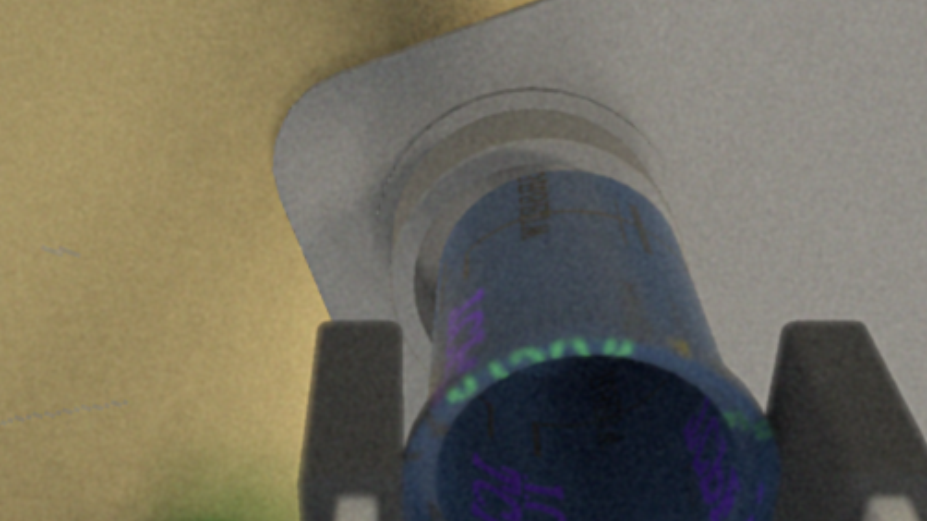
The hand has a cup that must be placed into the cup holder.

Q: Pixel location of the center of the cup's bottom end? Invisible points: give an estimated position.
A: [559, 280]

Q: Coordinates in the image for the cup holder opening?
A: [538, 284]

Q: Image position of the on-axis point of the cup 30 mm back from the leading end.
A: [587, 486]

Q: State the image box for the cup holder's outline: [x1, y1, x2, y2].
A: [413, 163, 663, 396]

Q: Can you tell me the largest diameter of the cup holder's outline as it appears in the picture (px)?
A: 251 px

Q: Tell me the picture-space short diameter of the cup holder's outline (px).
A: 230 px

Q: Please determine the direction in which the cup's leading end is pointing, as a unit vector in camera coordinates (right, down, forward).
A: [0.03, -0.47, 0.88]

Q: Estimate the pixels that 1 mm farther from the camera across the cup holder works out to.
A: 8.5

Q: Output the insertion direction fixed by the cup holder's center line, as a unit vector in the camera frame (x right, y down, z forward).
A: [0.00, -0.33, 0.94]

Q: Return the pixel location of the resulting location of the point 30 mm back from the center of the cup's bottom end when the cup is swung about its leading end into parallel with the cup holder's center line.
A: [603, 434]

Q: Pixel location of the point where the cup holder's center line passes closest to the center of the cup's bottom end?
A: [551, 336]

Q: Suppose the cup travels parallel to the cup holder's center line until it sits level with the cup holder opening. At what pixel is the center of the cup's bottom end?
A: [546, 232]

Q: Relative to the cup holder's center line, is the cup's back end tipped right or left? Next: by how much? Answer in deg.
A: Left, 4.0°

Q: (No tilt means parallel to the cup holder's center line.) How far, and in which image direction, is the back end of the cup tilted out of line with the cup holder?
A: 4.0° to the left

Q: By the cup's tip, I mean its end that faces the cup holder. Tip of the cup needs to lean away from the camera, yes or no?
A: Yes

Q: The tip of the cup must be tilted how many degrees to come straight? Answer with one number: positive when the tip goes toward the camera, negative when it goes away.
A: -8.1°

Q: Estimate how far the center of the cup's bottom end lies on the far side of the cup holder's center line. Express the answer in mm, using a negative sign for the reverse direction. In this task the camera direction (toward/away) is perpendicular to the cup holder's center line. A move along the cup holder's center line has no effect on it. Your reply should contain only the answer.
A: -5.5

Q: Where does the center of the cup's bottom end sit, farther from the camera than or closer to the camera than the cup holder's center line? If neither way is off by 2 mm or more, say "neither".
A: Closer

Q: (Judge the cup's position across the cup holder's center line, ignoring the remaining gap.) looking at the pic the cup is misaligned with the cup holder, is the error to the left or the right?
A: to the right

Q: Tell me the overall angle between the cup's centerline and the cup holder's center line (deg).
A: 9.0°

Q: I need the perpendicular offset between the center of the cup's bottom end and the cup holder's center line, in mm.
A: 6.0 mm
